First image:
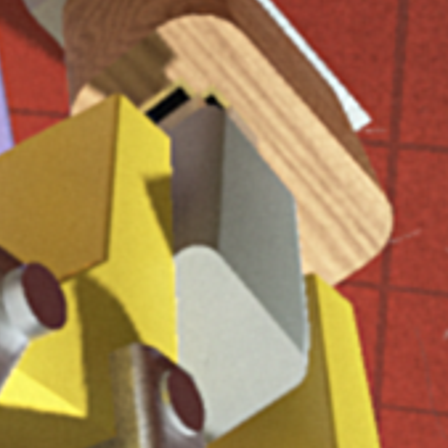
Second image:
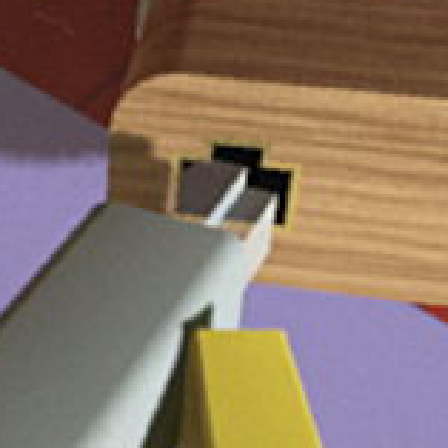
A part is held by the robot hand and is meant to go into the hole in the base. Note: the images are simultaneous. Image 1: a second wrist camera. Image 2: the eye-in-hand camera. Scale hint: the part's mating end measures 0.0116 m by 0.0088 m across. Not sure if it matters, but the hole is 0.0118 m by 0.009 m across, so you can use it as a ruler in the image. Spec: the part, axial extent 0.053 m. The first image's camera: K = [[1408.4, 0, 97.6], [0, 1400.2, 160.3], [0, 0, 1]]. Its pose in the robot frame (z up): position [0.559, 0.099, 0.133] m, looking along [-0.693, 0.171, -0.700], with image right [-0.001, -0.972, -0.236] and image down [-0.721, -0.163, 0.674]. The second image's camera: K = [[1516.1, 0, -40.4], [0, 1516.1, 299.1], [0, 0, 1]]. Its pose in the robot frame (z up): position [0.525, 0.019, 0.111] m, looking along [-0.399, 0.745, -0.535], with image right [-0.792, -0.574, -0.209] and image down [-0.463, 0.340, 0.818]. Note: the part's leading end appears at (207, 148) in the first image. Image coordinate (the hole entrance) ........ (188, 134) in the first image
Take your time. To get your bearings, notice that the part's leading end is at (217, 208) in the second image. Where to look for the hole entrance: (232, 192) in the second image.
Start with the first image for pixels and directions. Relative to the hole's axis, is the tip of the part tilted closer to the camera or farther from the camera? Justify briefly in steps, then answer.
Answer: If it were straight, the part would be seen about 30° from end-on
It's seen about 18° from end-on
Its rear end leans 30 - 18 = 12° closer to the camera, so its tip points farther from the camera
Final answer: farther

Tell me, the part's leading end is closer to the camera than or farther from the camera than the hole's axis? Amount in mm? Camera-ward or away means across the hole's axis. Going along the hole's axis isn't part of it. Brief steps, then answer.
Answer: The first image: tip at (207, 148), hole at (188, 134)
The second image: tip at (217, 208), hole at (232, 192)
Let g be the gap along the axis, d the offset away from the first image's camera, and s the offset to the right in the first image
s ≈ 1.7 mm
In the first image it looks 2.1 mm out along the axis: 0.49 g + 0.87 d - 0.01 s = 2.1
In the second image it looks -1.2 mm across the axis (right is positive): 0.92 d + 0.39 s = -1.2
Solving: g = 7.9 mm, d = -2.0 mm
Final answer: 2.0 mm closer

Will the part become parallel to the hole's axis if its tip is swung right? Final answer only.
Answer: no

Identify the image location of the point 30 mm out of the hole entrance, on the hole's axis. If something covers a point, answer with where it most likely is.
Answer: (222, 272)

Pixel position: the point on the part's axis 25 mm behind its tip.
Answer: (200, 225)

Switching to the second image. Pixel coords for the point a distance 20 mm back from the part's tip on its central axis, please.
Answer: (144, 307)

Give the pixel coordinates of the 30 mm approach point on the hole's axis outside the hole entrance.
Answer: (205, 354)

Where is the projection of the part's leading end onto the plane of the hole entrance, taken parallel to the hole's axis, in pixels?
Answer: (224, 171)

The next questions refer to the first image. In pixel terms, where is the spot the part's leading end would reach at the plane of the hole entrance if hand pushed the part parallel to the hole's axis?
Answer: (198, 116)

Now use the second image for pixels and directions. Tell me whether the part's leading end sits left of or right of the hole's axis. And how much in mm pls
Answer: 1.2 mm left

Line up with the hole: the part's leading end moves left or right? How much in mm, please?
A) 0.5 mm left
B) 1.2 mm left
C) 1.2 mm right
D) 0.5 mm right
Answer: C
